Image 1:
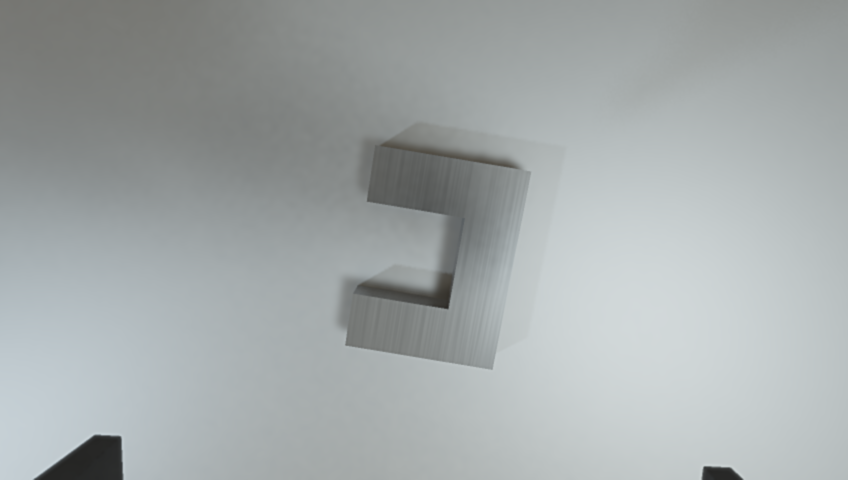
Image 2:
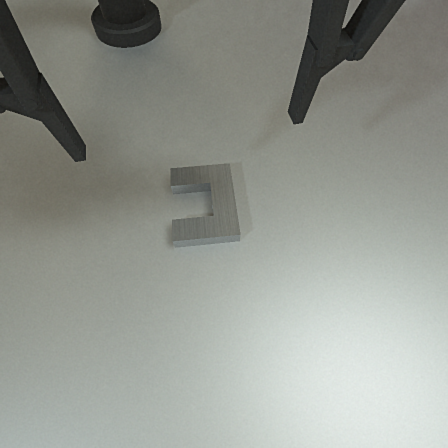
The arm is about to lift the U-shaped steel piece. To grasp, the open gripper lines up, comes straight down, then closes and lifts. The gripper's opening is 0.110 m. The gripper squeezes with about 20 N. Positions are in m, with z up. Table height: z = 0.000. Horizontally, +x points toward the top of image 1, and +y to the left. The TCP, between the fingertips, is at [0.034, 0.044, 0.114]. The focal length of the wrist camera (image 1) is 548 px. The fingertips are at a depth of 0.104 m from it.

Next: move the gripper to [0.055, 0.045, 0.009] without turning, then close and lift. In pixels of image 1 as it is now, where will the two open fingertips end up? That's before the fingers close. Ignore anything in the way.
[271, 254] and [565, 268]

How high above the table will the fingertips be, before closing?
0.009 m

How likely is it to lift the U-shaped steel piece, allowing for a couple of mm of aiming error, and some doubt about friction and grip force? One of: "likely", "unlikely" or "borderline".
likely

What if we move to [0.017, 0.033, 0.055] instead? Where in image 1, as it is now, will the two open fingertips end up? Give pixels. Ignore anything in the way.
[272, 407] and [635, 425]

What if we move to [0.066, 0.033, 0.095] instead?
[209, 275] and [718, 300]

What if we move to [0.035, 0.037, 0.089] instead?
[211, 397] and [676, 421]
